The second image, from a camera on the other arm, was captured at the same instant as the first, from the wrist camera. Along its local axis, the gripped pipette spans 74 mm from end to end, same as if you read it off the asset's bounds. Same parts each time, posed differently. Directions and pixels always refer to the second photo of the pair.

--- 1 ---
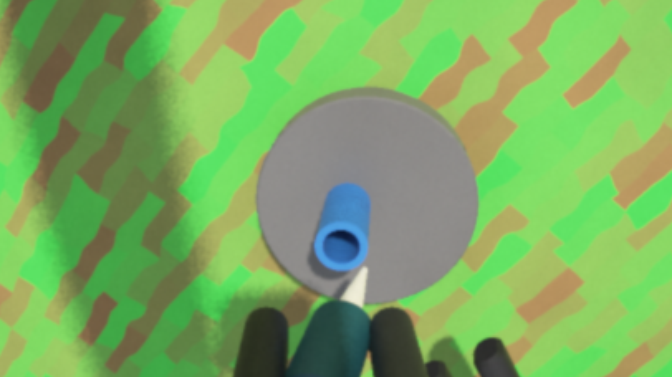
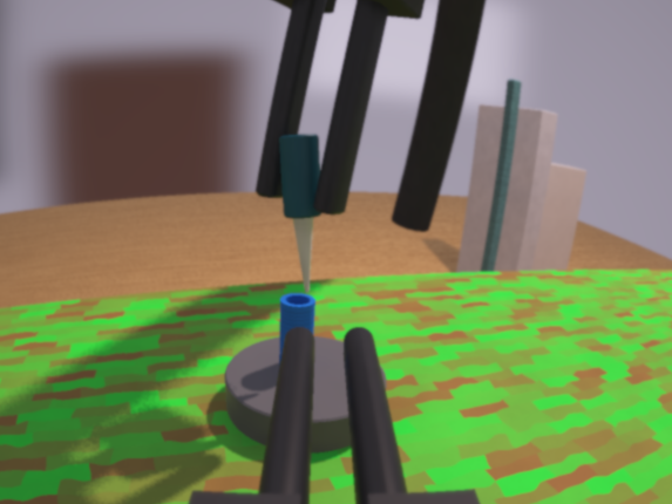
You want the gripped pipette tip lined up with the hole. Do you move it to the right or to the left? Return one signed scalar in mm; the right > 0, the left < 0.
-4.3

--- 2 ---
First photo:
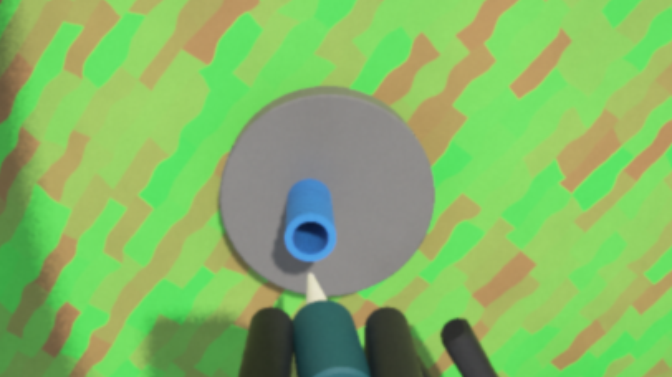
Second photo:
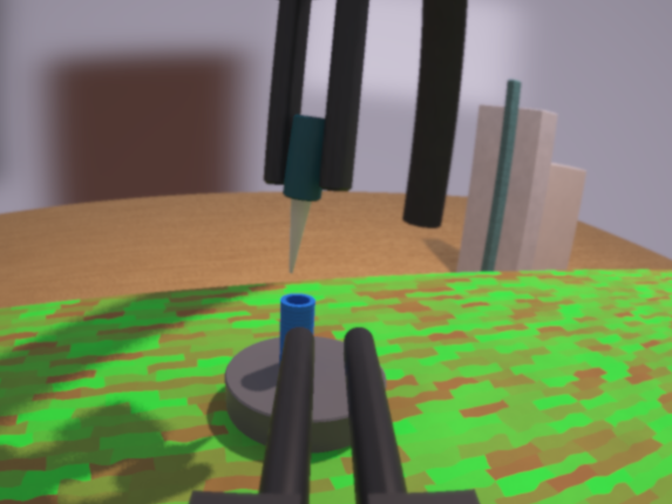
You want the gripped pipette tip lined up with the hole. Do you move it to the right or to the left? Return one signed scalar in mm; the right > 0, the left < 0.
3.9

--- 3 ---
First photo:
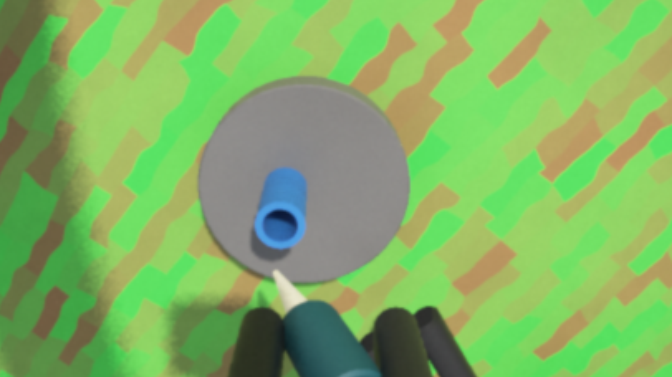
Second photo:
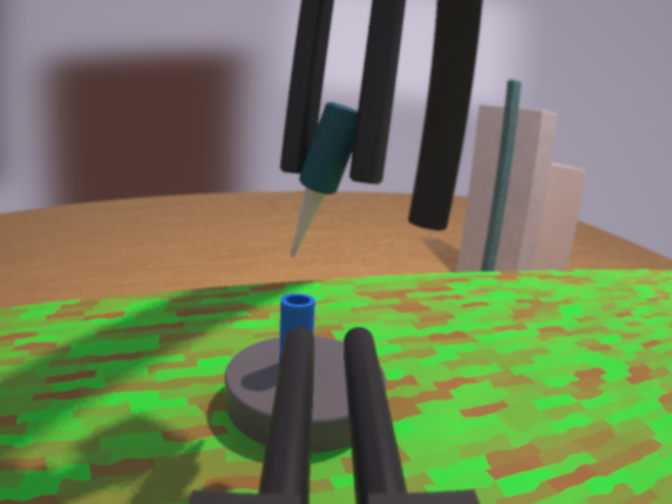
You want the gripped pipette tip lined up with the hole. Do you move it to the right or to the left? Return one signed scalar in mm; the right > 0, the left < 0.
3.8

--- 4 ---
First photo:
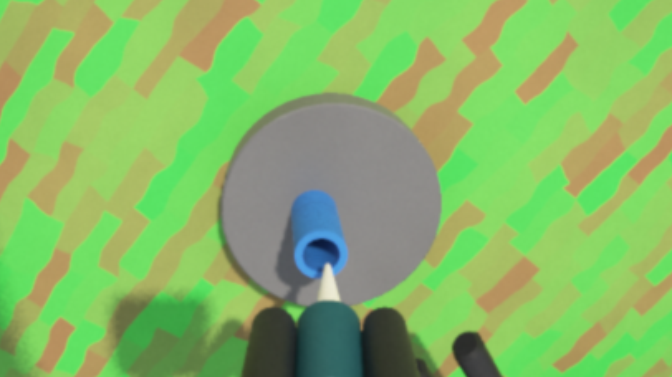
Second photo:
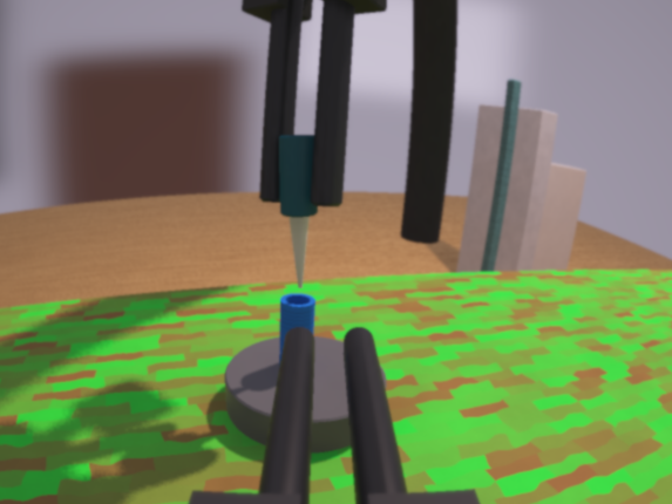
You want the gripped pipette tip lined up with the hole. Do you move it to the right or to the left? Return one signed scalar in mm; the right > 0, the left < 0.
-0.9
